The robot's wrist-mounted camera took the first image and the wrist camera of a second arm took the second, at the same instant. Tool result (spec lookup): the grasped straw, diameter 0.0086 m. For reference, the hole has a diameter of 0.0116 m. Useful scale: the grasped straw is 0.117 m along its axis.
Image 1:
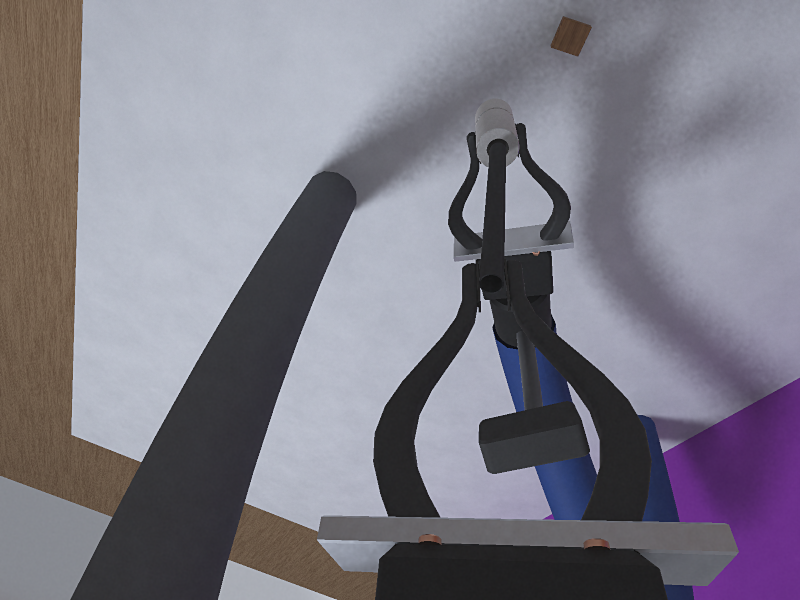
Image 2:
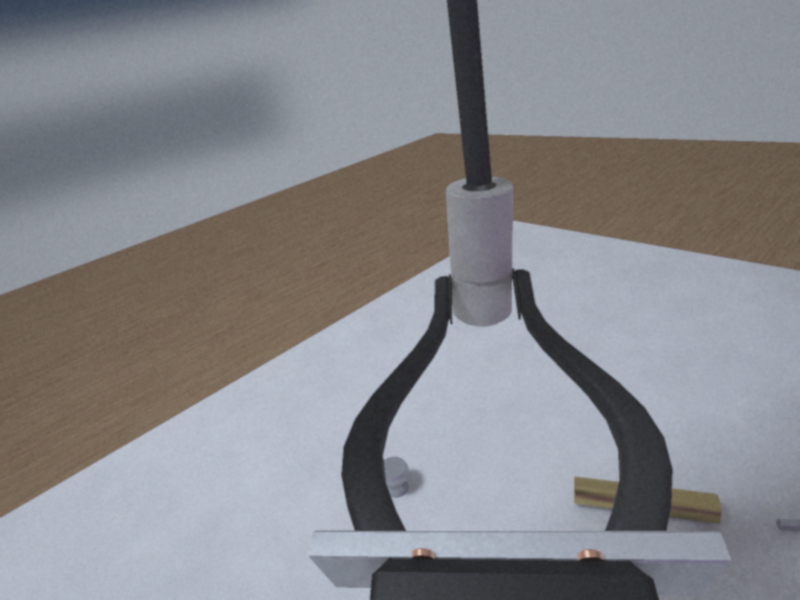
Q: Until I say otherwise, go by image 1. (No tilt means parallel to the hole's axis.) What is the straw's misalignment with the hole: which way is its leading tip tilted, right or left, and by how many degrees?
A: Right, 4 degrees
